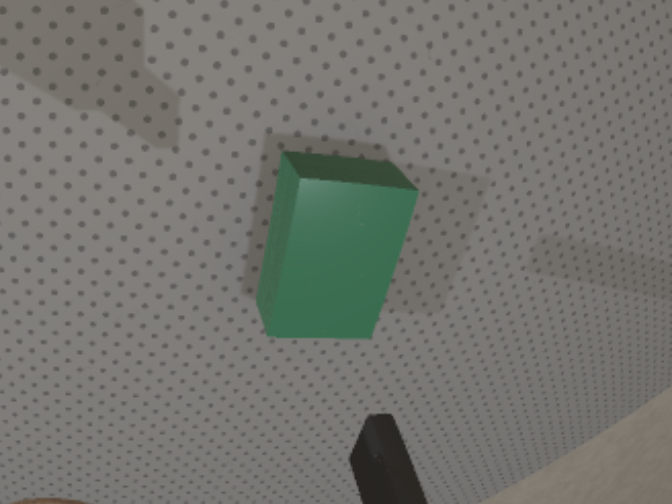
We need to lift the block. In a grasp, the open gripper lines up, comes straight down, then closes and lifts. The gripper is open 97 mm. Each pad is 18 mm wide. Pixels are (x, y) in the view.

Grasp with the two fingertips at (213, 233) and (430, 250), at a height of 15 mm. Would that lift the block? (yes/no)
yes
